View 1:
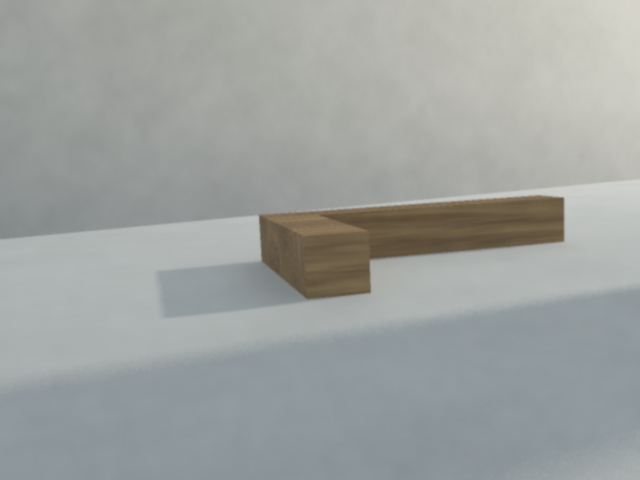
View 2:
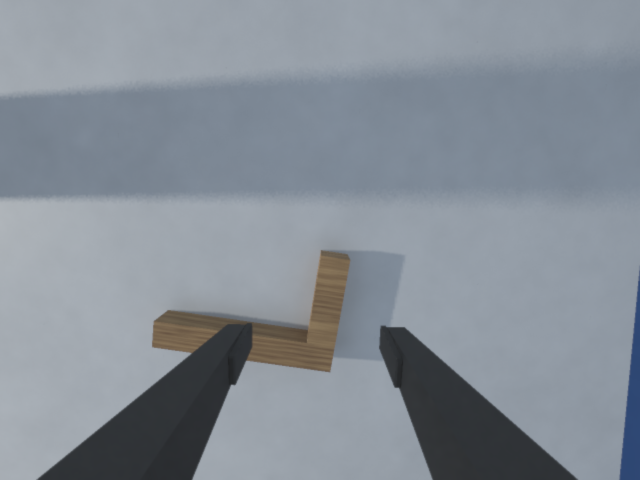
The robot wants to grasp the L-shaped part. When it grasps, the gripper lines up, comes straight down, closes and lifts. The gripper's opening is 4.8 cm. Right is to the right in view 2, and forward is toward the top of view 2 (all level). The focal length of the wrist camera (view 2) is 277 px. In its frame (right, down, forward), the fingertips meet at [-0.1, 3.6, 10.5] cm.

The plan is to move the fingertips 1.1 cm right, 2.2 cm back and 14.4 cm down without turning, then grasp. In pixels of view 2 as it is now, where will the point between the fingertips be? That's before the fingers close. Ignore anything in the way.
[330, 278]

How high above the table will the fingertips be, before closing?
0.5 cm

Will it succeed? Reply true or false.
true

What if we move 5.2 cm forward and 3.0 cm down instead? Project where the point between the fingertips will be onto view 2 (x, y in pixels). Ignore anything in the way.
[316, 195]

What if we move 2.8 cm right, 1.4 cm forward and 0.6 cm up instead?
[397, 305]
